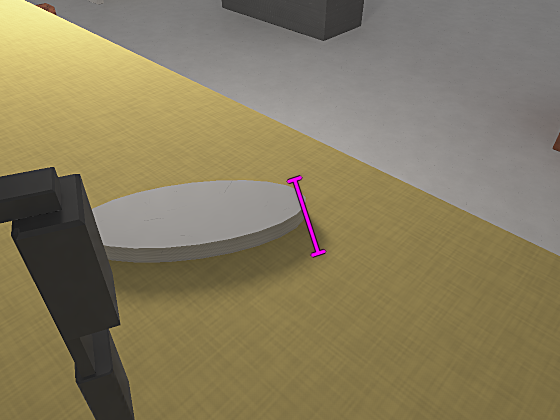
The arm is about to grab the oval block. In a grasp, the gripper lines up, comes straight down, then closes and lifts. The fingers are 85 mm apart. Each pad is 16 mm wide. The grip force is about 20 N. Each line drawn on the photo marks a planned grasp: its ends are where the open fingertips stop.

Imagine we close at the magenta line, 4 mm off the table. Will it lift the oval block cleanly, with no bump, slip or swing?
No.
